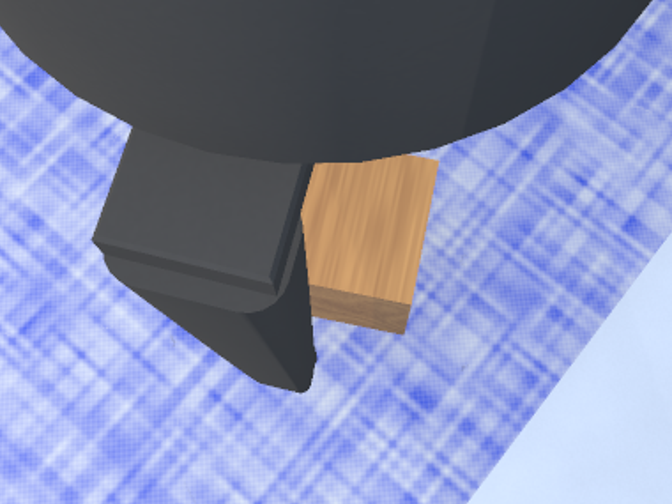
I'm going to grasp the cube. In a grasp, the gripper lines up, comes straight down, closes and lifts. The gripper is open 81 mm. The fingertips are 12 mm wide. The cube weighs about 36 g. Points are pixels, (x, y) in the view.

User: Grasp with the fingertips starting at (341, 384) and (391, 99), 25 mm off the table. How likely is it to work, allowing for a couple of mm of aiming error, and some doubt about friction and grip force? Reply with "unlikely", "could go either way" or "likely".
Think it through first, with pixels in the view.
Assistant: Way in: clear.
The fingers overlap it by 14 mm from their tips.
Width at the pads: 39 mm
Once gripped, the pads press on it head-on.
Weight: about 36 g
Center of mass: (350, 237), 5 mm horizontally from the middle of where it's gripped
The pads can hold that.
Answer: likely
